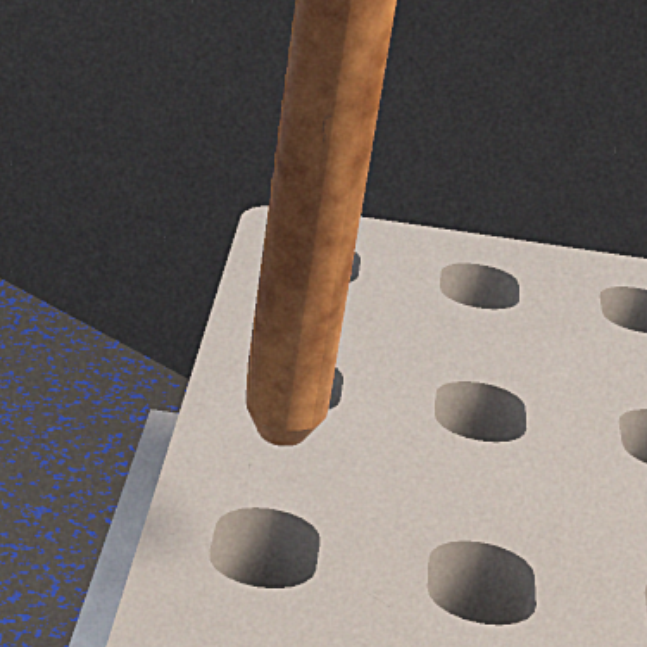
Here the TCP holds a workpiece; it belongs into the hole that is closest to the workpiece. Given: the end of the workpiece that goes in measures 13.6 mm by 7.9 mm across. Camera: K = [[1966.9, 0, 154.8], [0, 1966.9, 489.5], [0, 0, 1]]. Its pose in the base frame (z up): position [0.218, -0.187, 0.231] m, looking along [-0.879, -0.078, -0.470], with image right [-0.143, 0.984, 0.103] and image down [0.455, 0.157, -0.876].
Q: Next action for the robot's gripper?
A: Tilt the workpiece's back end 11 degrees away from the viewer, pivoting on its leading end. Roll it 5 degrees clockwise, as seen from its back end. Move the workpiece 3 mm away from the viewer. Then slide it straight in.
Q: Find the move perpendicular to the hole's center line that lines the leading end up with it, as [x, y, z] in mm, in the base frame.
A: [-2.8, 0.1, 0.0]
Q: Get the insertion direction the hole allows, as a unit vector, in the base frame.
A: [0.00, 0.00, -1.00]
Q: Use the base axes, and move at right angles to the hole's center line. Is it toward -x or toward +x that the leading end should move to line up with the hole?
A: -x
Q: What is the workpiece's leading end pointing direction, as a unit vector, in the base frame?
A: [-0.20, 0.00, -0.98]
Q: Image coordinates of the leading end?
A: (282, 420)
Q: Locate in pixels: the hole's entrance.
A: (265, 546)
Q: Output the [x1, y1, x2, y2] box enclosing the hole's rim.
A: [209, 507, 320, 588]
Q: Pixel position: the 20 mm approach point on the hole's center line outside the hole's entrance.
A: (291, 369)
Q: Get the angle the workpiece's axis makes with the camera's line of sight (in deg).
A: 53
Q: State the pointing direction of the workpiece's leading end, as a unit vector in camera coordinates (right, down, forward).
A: [-0.08, 0.77, 0.63]
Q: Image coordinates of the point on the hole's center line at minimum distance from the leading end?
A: (285, 409)
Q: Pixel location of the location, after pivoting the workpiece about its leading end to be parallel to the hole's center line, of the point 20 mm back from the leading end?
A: (311, 227)
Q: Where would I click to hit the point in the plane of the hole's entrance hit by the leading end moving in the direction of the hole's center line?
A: (261, 559)
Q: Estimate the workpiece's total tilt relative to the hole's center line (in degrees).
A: 11
